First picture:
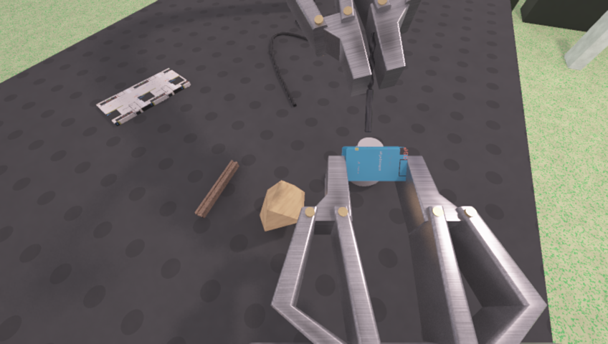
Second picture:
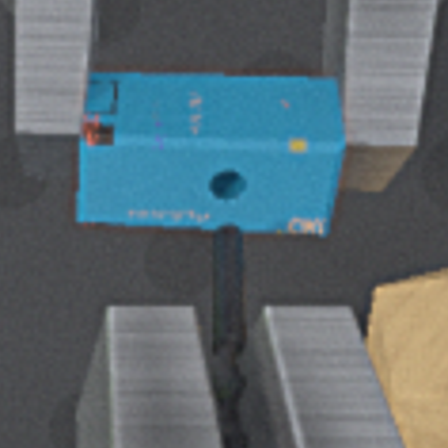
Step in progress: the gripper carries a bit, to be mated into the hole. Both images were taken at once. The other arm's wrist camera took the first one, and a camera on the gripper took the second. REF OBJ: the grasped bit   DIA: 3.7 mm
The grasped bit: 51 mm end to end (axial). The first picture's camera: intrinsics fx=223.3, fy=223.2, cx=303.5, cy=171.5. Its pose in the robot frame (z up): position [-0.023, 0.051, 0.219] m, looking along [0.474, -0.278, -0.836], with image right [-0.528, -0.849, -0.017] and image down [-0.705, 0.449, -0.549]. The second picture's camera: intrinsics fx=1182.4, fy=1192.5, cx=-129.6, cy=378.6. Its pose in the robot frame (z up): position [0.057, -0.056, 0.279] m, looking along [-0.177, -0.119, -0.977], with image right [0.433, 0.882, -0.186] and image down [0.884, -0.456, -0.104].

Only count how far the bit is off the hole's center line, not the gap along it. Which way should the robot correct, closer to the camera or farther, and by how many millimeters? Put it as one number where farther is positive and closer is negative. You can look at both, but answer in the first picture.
-2 mm
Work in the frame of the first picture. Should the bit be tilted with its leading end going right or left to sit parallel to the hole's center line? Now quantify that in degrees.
0°
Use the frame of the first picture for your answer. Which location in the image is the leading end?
(368, 132)
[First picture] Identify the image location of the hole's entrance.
(368, 147)
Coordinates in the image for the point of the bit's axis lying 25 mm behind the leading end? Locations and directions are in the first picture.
(370, 85)
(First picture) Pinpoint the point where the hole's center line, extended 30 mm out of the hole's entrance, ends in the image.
(371, 91)
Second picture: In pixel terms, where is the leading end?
(227, 234)
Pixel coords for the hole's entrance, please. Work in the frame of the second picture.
(228, 186)
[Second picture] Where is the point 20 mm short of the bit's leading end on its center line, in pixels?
(229, 333)
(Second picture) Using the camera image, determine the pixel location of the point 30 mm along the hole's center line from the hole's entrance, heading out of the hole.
(230, 329)
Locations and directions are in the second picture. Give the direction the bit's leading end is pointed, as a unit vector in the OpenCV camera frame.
[0.21, -0.66, 0.73]
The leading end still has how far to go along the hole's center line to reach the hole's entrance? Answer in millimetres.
8 mm
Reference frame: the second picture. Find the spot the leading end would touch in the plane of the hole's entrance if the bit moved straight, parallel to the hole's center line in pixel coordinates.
(227, 198)
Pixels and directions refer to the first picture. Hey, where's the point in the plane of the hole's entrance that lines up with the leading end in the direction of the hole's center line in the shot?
(367, 146)
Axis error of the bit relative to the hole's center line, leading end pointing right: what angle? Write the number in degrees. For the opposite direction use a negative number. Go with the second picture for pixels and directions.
0
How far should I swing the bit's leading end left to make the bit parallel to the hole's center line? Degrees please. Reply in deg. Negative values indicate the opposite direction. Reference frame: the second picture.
0
